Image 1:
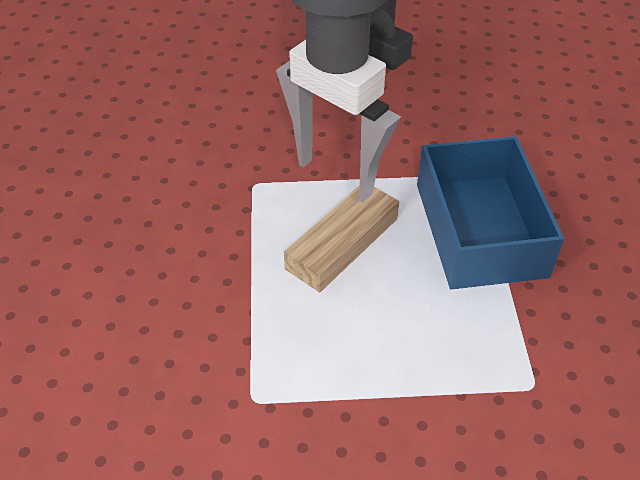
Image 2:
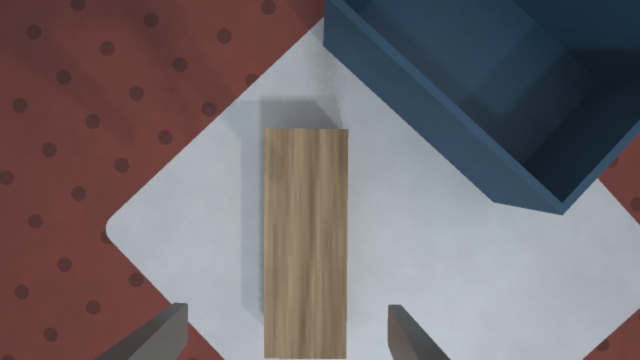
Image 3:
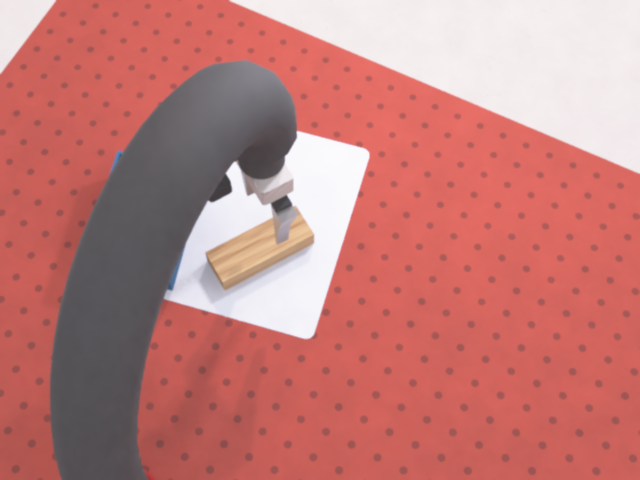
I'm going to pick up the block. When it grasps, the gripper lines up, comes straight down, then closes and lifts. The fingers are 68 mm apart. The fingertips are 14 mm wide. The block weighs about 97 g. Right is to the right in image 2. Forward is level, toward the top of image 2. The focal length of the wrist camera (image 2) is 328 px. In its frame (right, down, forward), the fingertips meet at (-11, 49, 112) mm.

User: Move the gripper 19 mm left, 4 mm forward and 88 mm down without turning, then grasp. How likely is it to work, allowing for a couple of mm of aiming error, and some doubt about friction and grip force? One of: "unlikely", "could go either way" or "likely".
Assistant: unlikely

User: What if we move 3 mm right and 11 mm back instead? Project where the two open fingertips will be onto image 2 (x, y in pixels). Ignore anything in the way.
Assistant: (196, 354) and (395, 355)
